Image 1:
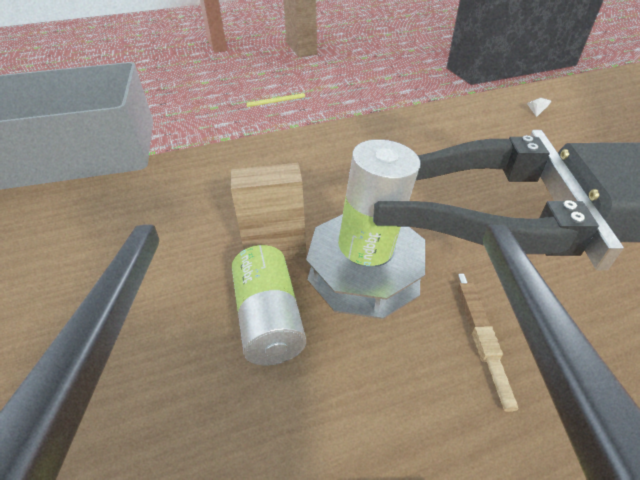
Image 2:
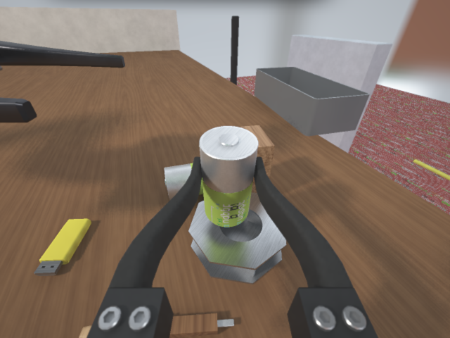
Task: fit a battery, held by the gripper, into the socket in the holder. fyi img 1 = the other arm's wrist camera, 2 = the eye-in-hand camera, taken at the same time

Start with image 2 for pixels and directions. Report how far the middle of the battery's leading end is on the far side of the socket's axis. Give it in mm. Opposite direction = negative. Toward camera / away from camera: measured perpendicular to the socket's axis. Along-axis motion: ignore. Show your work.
Image 2: bottom at [226, 208], socket at [240, 223]
Image 1: bottom at [365, 245], socket at [368, 247]
Let g be the gap along the axis, d the offset away from image 2's camera, and s the offset to the right in image 2
s ≈ -11.3 mm
In image 2 it looks 9.8 mm out along the axis: 0.64 g + 0.77 d + 0.04 s = 9.8
In image 1 it looks -1.9 mm across the axis (right is positive): -1.0 d - 0.05 s = -1.9
Solving: g = 13.1 mm, d = 2.5 mm
Final answer: 2.5
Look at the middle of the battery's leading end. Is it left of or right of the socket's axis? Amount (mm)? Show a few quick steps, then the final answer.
Bottom at [226, 208], socket at [240, 223]
Gap along the axis ≈ 13.0 mm
Pushed straight in, it lands at [226, 219]
Its miss has a component of 14.4 px left
Scale that way ≈ 1.28 px/mm
Offset = 14.4 / 1.28 = 11.2 mm
Final answer: Left, 11.2 mm
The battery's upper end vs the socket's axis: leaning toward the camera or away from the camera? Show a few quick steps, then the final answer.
Bottom at [226, 208]
50 mm back along its center line: [228, 156]
If it were straight, that would be at [227, 151]
The difference has a component of 4.6 px toward the camera
At about 0.88 px/mm, that's 4.6 / 0.88 = 5.2 mm
Its upper end leans asin(5.2 / 50) = 6° that way, so its bottom points away from the camera
Final answer: Toward
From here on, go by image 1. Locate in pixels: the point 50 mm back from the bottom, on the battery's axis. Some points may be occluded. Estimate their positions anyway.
[382, 175]
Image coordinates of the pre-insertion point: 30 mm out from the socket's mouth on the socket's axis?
[372, 211]
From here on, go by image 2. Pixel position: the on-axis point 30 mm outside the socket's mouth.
[242, 194]
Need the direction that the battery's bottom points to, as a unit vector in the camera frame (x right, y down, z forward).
[-0.01, 0.74, 0.67]
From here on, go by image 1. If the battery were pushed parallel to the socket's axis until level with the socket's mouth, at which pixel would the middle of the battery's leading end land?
[364, 260]
